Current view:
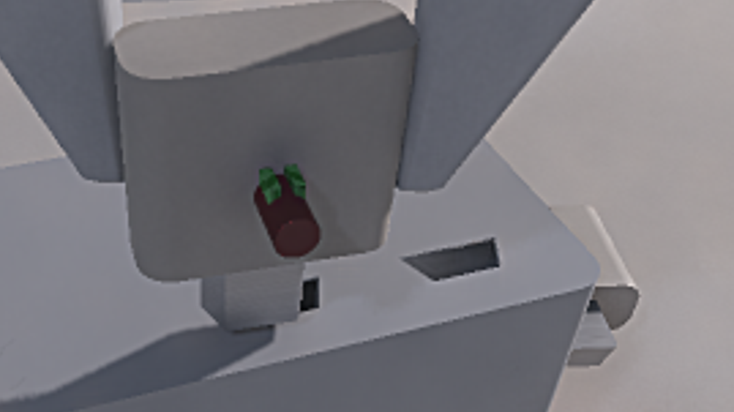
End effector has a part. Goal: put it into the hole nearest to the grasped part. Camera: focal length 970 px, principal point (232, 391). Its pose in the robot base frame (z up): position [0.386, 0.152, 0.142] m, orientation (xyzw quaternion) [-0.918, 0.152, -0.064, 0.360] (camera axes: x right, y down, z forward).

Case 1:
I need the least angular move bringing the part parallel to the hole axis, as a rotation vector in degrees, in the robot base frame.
[0, 0, 0]
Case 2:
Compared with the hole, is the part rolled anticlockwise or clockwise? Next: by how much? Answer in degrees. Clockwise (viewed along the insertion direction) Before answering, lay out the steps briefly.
Across its leading end, its midline runs from (209, 321) to (303, 306)
Matched to the hole, that would run from (210, 324) to (302, 303)
So it's rolled about 5° clockwise
Answer: Clockwise, 5 degrees
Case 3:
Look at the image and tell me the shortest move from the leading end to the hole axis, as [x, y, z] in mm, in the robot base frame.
[3.8, 3.2, 0.0]
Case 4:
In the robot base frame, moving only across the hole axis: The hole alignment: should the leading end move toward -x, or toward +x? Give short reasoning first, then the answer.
Move to the right ≈ 2.3 mm, along [0.93, -0.38, 0.00]
Move away from the viewer ≈ 4.4 mm, along [0.38, 0.93, 0.00]
x: 2.3 × 0.93 + 4.4 × 0.38 = 3.8 mm
Answer: +x
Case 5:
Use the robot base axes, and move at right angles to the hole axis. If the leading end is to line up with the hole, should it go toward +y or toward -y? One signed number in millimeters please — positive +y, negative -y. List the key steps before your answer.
Move to the right ≈ 2.3 mm, along [0.93, -0.38, 0.00]
Move away from the viewer ≈ 4.4 mm, along [0.38, 0.93, 0.00]
y: 2.3 × -0.38 + 4.4 × 0.93 = 3.2 mm
Answer: 3.2
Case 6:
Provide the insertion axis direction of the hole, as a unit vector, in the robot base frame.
[0.00, 0.00, -1.00]
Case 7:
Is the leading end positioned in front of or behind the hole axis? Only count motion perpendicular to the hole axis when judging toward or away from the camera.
In front
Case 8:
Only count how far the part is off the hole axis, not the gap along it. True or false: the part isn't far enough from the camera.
True
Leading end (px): (256, 314)
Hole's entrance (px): (274, 301)
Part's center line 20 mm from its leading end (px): (261, 186)
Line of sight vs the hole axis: 48 degrees
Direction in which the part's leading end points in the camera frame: [-0.01, 0.68, 0.73]
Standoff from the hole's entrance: 1.7 mm
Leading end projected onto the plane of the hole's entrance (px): (256, 323)
